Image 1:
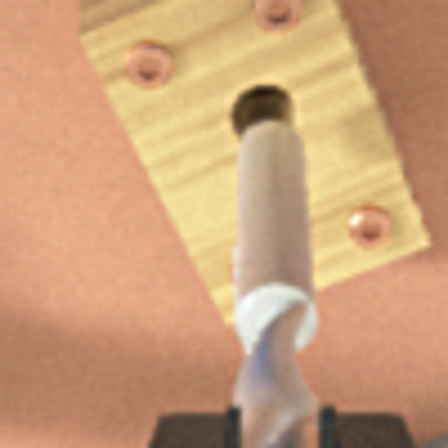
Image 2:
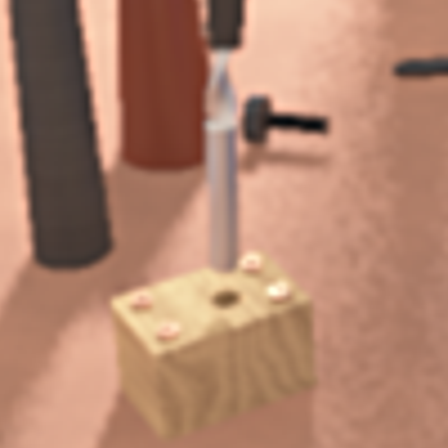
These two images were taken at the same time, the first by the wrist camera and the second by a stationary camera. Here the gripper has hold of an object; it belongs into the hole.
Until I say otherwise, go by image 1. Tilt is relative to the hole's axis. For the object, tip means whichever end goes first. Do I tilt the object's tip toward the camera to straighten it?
Yes.
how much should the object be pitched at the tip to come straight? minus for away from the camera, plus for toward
+4°
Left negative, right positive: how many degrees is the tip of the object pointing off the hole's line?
4°
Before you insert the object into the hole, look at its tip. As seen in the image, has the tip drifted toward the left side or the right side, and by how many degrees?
The right side, 4 degrees
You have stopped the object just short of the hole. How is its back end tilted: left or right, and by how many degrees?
Left, 4°
